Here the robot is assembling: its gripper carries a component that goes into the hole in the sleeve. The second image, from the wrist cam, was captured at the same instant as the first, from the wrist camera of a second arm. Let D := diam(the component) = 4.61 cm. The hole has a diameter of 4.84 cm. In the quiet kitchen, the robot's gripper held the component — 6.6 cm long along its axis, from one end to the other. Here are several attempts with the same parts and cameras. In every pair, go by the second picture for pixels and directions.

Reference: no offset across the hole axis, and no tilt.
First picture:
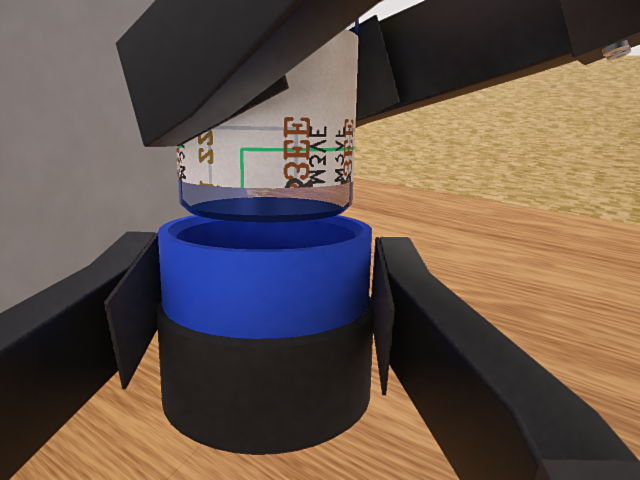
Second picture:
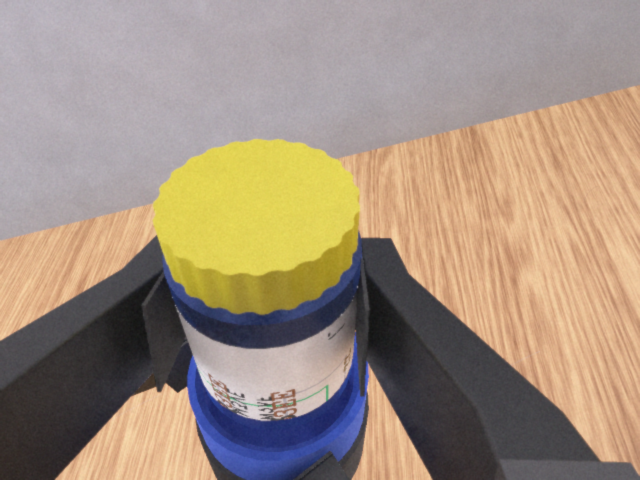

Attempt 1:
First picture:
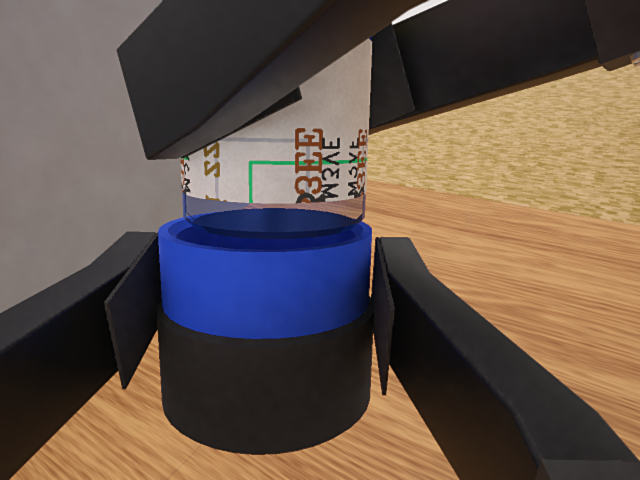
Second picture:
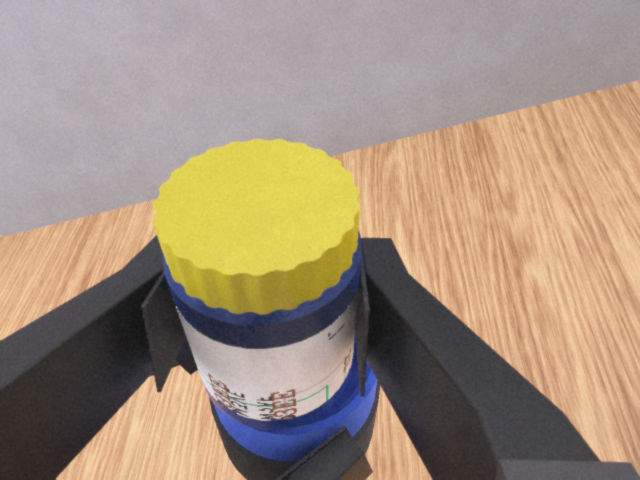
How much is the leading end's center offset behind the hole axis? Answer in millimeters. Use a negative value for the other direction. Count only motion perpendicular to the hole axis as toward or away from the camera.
-5.6
